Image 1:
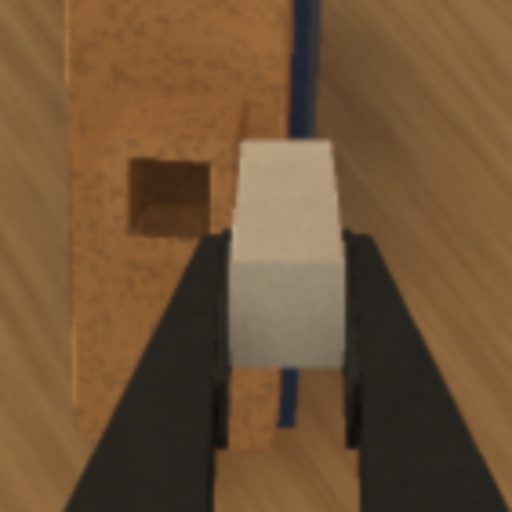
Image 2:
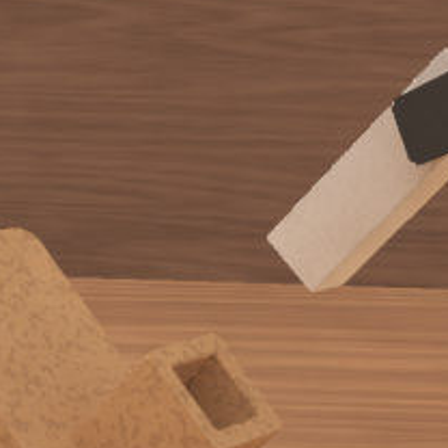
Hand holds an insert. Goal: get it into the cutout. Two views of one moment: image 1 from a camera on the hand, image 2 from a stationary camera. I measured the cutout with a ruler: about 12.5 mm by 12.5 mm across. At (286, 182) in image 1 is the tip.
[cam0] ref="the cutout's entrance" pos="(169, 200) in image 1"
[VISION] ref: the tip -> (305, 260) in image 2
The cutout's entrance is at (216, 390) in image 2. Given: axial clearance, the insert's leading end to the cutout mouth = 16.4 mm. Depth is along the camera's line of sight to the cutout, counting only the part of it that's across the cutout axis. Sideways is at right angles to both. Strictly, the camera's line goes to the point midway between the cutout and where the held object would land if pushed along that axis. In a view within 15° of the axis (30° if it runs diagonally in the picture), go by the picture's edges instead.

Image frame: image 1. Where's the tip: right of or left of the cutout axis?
Right
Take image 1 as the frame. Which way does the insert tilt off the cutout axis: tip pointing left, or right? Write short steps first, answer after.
Tip at (286, 182)
30 mm back along its center line: (286, 270)
If it were straight, that would be at (268, 278)
The difference has a component of 15.1 px right
At about 8.81 px/mm, that's 15.1 / 8.81 = 1.7 mm
Its rear end leans asin(1.7 / 30) = 3° that way, so its tip points left
=> Left
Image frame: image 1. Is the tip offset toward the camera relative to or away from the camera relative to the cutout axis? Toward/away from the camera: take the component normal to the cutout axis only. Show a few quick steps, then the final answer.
Image 1: tip at (286, 182), cutout at (169, 200)
Image 2: tip at (305, 260), cutout at (216, 390)
Let g be the gap along the axis, d the offset away from image 1's camera, and s the offset to the right in image 1
s ≈ 15.3 mm
In image 1 it looks -8.3 mm out along the axis: 0.4 g + 0.91 d - 0.09 s = -8.3
In image 2 it looks 25.1 mm out along the axis: 0.84 g - 0.28 d + 0.47 s = 25.1
Solving: g = 16.4 mm, d = -14.8 mm
=> Toward
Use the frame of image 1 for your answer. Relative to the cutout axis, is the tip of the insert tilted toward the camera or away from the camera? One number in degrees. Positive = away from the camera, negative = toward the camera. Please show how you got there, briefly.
If it were straight, the insert would be seen about 21° from end-on
It's seen about 19° from end-on
Its rear end leans 21 - 19 = 2° toward the camera, so its tip points away from the camera
=> 2
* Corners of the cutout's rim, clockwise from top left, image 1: (127, 159), (210, 163), (209, 241), (128, 237)
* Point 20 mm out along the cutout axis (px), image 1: (145, 255)
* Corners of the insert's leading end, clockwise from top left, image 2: (265, 236), (299, 229), (345, 283), (311, 292)
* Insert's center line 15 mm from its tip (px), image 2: (366, 197)
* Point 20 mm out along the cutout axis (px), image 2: (295, 313)
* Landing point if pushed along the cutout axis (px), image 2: (244, 321)
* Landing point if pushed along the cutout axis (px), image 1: (294, 142)
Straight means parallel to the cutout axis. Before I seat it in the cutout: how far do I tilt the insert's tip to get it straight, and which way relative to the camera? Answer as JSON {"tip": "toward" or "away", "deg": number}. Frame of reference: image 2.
{"tip": "away", "deg": 4}
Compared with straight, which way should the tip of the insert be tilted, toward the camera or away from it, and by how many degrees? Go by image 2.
Away from the camera, 4°
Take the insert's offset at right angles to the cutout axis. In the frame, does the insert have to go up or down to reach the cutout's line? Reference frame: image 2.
It has to go down in the frame.
